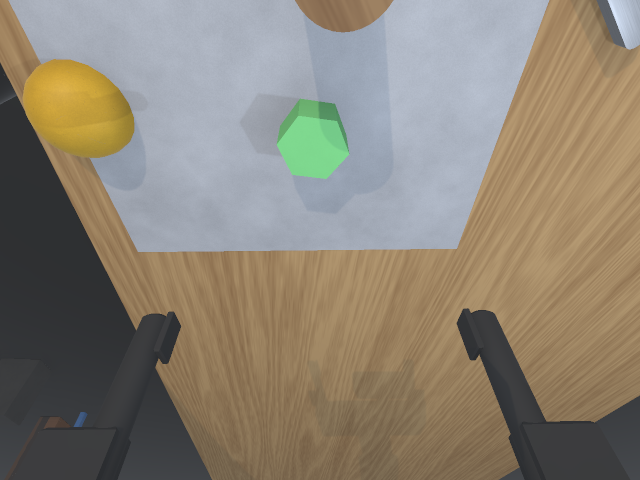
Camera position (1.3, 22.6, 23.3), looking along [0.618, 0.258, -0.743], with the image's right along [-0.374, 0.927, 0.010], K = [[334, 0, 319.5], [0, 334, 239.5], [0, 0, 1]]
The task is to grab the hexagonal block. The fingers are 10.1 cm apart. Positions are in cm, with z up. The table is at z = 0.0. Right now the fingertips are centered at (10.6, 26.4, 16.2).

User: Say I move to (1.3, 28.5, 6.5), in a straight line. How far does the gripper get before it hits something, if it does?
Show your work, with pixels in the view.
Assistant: Path of the gripper's tip: (319, 316) to (445, 10)
Height above the table: 16.2 cm to 6.5 cm
After 12.7 cm, a finger hits the wooden cylinder at (315, 17).
Answer: About 12.7 cm
